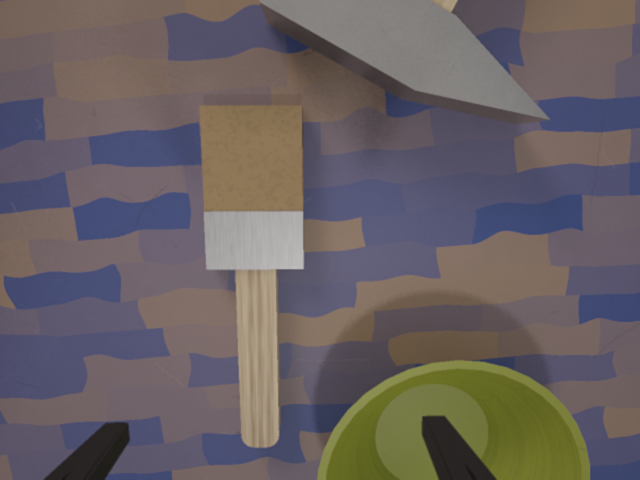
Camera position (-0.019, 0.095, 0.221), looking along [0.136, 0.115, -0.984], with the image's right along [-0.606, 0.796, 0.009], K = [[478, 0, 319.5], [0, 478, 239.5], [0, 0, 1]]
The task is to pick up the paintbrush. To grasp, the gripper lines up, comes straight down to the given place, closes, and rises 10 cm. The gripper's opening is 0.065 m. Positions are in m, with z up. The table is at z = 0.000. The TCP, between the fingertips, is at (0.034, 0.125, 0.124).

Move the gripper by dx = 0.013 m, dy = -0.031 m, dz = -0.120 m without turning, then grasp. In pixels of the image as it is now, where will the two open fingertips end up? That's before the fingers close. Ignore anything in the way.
(156, 267) and (295, 265)

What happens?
A finger hits the paintbrush on the way in.

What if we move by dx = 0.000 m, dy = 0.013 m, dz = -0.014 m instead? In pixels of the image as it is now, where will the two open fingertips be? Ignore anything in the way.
(192, 427) and (447, 421)

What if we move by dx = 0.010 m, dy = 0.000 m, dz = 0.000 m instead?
(107, 463) and (396, 457)

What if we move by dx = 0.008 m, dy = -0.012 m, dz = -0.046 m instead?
(141, 345) and (346, 341)

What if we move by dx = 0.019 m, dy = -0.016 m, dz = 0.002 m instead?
(16, 460) and (312, 454)

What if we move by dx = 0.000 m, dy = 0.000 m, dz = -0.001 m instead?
(131, 428) and (420, 422)
